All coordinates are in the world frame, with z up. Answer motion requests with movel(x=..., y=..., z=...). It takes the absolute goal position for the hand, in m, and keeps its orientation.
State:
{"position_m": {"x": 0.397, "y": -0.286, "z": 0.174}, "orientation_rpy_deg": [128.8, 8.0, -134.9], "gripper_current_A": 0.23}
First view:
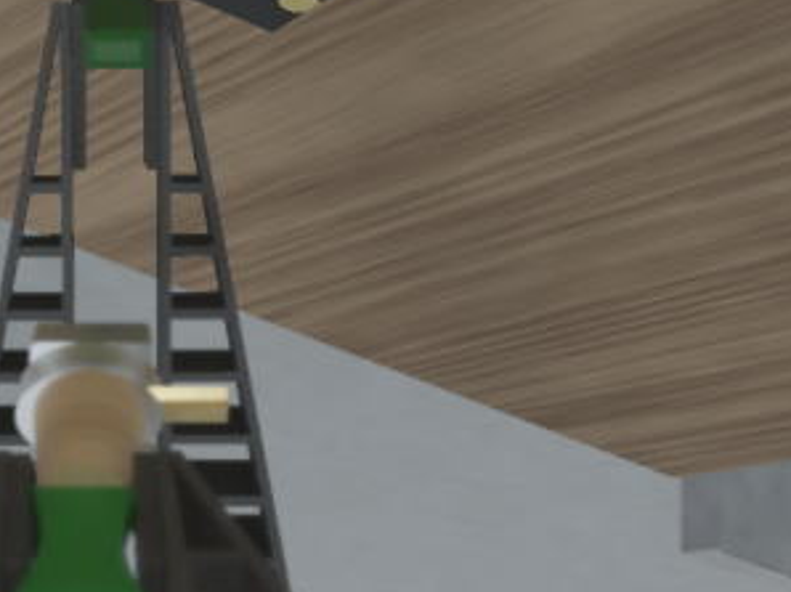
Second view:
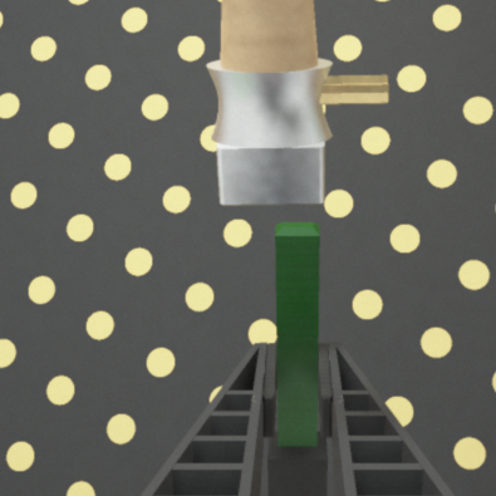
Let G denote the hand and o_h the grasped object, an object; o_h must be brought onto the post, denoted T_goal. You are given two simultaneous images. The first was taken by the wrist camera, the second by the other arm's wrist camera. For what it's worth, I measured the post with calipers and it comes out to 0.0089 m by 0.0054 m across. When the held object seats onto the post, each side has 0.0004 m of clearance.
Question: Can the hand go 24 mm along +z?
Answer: movel(x=0.397, y=-0.286, z=0.198)
